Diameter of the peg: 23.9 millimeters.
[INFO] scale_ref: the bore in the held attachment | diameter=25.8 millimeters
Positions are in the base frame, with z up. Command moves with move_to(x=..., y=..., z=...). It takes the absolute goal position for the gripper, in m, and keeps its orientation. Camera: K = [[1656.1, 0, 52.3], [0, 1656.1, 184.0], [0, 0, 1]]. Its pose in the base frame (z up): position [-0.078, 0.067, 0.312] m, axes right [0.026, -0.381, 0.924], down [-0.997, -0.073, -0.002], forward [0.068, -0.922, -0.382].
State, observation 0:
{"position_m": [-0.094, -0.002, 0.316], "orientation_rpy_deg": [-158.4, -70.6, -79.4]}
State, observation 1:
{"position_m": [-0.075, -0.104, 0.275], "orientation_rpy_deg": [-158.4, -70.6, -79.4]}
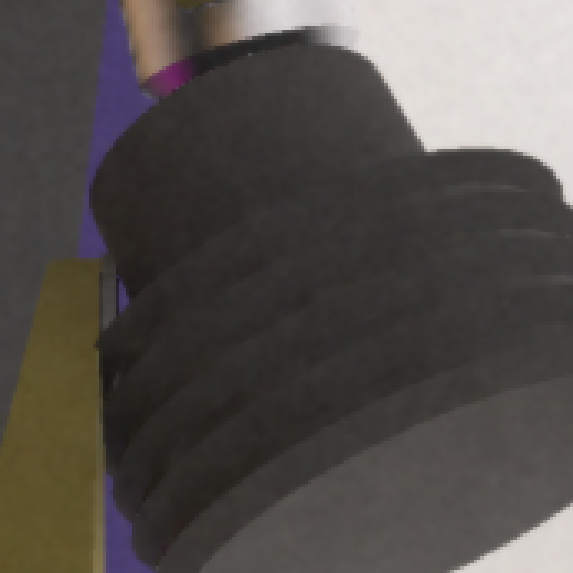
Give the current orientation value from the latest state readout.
[-158.4, -70.6, -79.4]
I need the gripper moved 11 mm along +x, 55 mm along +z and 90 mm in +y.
move_to(x=-0.064, y=-0.014, z=0.330)
